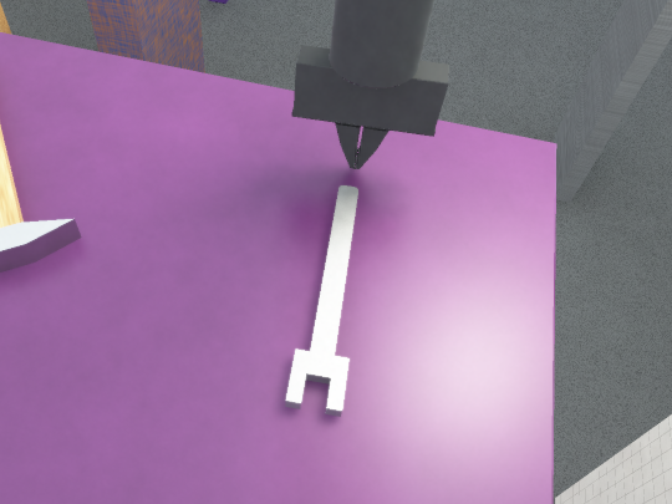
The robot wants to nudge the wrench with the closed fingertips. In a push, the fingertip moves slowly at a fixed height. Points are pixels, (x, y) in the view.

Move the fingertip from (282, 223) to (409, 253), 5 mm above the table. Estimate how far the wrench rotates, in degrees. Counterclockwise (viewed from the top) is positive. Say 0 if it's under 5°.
-34
